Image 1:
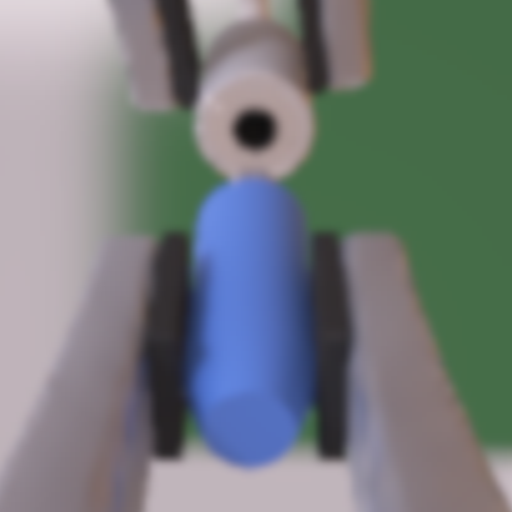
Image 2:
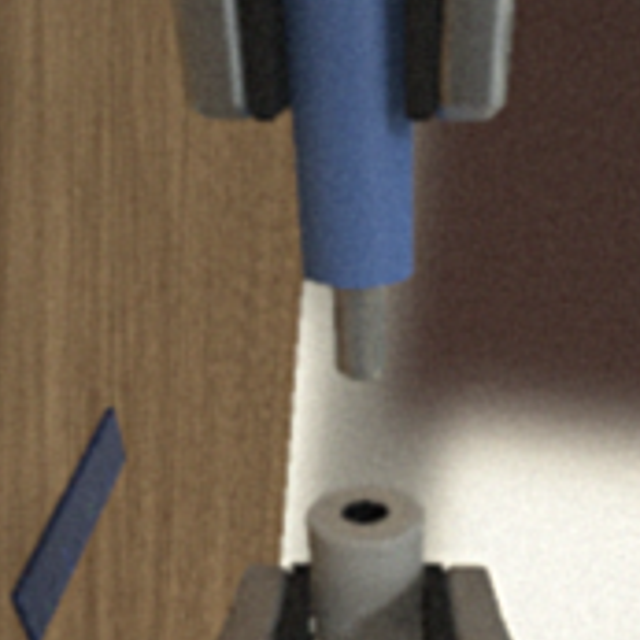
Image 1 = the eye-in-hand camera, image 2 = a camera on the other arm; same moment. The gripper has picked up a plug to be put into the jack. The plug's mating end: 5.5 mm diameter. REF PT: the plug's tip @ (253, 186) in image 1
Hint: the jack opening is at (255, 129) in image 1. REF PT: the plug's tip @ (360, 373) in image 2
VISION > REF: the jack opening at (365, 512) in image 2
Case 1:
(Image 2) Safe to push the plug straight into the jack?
Yes. It's lined up and straight, so guide it straight in.

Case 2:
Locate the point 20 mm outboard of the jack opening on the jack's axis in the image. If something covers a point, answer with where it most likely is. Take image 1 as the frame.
(254, 194)

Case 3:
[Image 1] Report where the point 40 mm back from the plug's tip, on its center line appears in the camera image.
(250, 375)

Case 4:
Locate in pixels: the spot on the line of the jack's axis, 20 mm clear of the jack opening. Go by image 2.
(359, 352)

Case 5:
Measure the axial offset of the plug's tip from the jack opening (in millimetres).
17.5 mm

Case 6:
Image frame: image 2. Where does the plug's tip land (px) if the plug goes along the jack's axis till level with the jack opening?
(365, 511)

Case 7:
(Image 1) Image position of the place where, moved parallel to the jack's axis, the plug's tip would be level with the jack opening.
(255, 130)
